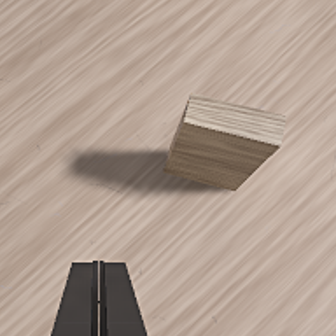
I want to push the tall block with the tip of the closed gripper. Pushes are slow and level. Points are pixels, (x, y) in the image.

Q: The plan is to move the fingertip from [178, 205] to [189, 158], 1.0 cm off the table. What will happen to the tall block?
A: It slides, and turns clockwise by about 30° (seen from above).
